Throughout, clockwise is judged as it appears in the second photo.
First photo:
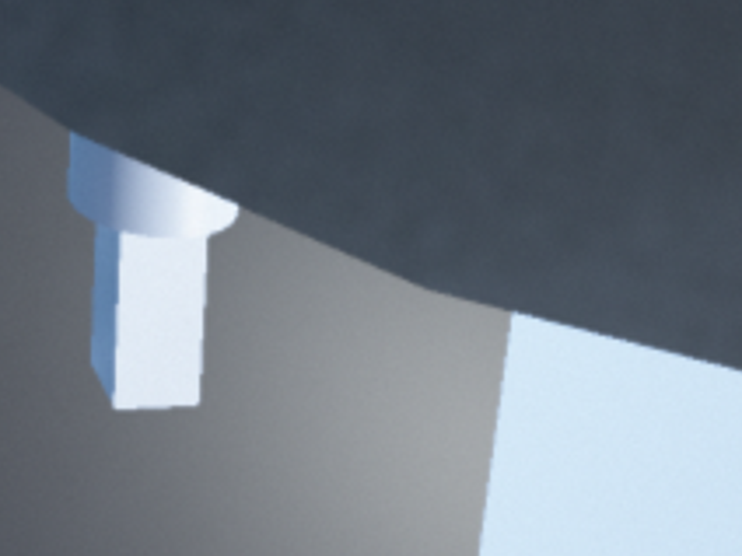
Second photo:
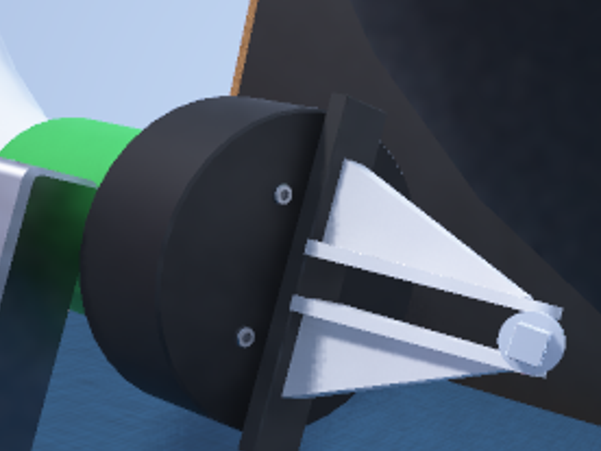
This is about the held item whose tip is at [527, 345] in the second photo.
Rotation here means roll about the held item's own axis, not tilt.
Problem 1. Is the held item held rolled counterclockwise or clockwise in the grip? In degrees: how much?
Clockwise, 5 degrees
